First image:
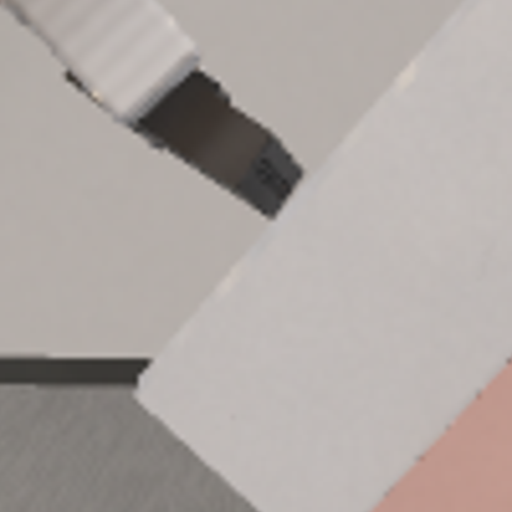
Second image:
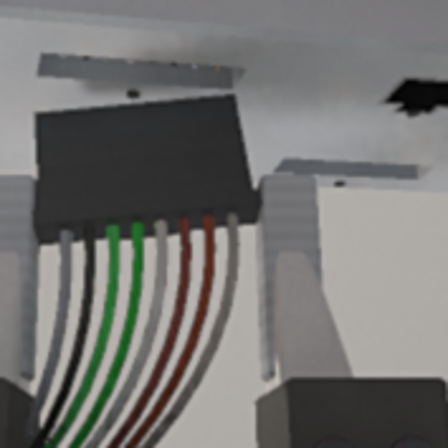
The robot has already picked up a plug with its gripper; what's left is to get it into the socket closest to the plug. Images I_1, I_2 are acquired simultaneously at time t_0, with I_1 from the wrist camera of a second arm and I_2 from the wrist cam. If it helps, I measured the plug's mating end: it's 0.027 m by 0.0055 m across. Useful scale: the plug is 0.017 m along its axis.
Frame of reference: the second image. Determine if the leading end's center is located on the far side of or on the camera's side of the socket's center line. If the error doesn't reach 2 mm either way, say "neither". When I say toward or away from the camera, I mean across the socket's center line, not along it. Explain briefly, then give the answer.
The second image: leading end at [135, 113], socket at [141, 72]
The first image: leading end at [274, 180], socket at [281, 246]
Let g be the gap along the axis, d the offset away from the second image's camera, and s the offset to the right in the second image
s ≈ -1.1 mm
In the second image it looks 5.5 mm out along the axis: 0.86 g + 0.51 d = 5.5
In the first image it looks -3.9 mm across the axis (down is positive): -1.0 d + 0.01 s = -3.9
Solving: g = 4.1 mm, d = 3.9 mm
=> Far side

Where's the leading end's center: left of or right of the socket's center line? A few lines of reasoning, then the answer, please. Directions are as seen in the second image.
Leading end at [135, 113], socket at [141, 72]
Gap along the axis ≈ 4.1 mm
Pushed straight in, it lands at [134, 86]
Its miss has a component of 8.4 px left
Scale that way ≈ 7.37 px/mm
Offset = 8.4 / 7.37 = 1.1 mm
=> Left

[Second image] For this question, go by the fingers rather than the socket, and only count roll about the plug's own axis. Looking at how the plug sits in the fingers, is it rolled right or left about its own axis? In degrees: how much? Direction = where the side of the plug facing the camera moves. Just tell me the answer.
Left, 1 deg

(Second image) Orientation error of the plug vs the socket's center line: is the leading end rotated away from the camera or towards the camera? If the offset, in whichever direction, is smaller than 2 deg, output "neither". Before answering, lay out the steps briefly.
If it were straight, the plug would be seen about 62° from end-on
It's seen about 55° from end-on
Its tail end leans 62 - 55 = 7° towards the camera, so its leading end points away from the camera
=> Away

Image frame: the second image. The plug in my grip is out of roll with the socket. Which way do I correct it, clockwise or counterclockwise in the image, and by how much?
Clockwise, by 12°.

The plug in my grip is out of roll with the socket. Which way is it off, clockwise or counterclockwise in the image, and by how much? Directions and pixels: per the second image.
Counterclockwise, by 12°.
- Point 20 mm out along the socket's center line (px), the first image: [111, 95]
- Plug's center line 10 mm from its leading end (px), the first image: [180, 118]
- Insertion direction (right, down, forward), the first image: [0.74, 0.66, -0.13]
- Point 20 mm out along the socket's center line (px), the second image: [148, 211]
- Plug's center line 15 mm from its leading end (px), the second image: [146, 209]
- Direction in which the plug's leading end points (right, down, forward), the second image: [-0.11, -0.85, 0.51]
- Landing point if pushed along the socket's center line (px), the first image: [310, 212]

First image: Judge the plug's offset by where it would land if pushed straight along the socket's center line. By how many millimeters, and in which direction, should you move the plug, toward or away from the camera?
1.1 mm away from the camera

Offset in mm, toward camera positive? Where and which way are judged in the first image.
1.1 mm
